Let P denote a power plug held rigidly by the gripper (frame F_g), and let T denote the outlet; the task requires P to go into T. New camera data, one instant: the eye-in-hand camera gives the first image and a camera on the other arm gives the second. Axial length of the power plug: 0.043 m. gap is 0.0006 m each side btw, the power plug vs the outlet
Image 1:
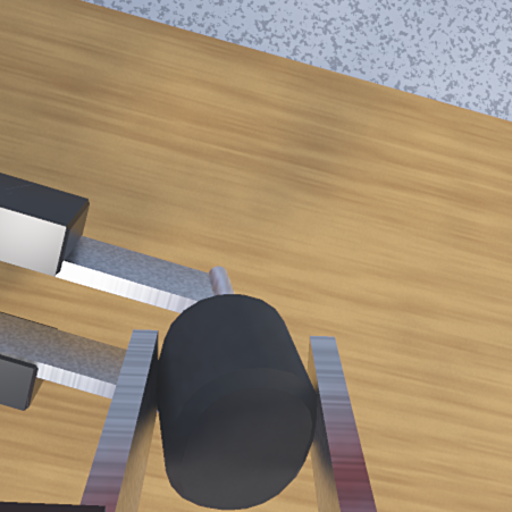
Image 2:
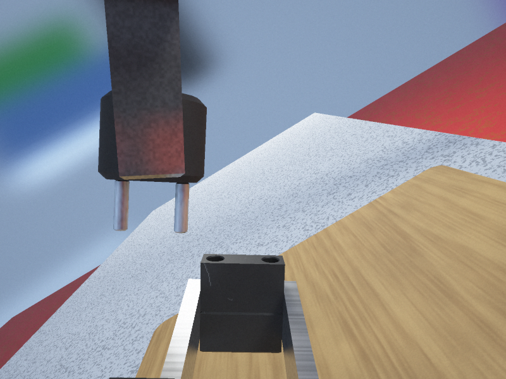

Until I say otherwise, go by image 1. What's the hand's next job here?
Swing the power plug's rear end 6 degrees left and 3 degrees closer to the camera, pivoting on its tip. Shift the power plug 3 mm left and 30 mm farther from the camera. Then guide it straight in.
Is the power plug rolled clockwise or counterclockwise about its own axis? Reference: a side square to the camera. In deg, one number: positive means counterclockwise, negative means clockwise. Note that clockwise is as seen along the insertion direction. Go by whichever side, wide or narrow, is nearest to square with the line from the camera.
-27
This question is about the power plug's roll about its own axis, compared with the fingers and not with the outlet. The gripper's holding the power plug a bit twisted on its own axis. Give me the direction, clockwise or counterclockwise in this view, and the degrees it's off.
Clockwise, 14°
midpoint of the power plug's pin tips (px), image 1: (207, 308)
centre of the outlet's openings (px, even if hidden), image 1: (199, 385)
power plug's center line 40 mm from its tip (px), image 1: (243, 440)
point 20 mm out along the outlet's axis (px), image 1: (202, 441)
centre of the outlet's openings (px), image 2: (243, 258)
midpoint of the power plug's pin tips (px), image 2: (150, 231)
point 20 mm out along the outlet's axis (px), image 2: (244, 201)
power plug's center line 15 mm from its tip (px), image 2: (152, 184)
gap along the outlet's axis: 11 mm
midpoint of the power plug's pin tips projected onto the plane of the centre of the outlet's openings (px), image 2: (151, 264)
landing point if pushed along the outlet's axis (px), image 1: (205, 284)
